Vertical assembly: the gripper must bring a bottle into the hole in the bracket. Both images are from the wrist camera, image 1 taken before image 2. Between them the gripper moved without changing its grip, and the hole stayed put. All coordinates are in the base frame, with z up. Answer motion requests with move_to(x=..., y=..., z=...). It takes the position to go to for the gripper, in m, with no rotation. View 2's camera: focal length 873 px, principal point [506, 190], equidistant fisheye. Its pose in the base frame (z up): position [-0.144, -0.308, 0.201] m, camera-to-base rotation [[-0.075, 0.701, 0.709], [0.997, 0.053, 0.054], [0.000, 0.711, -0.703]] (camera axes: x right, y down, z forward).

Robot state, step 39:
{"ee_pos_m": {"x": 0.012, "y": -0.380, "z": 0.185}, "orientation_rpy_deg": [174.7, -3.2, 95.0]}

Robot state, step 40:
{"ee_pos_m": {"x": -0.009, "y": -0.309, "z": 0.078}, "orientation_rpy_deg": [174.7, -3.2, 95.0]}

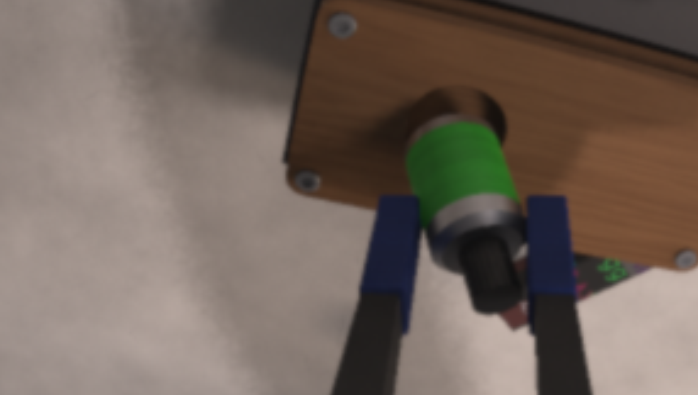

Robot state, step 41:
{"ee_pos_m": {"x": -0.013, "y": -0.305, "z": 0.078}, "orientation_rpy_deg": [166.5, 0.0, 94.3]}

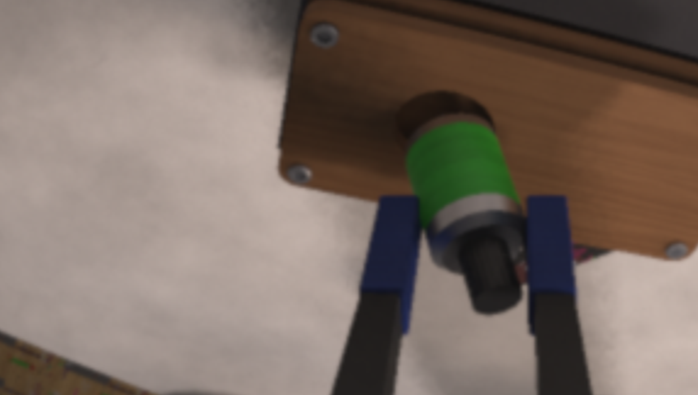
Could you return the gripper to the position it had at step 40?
move_to(x=-0.009, y=-0.309, z=0.078)
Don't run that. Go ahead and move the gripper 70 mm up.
move_to(x=-0.013, y=-0.305, z=0.148)
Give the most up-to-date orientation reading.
[166.5, 0.0, 94.3]
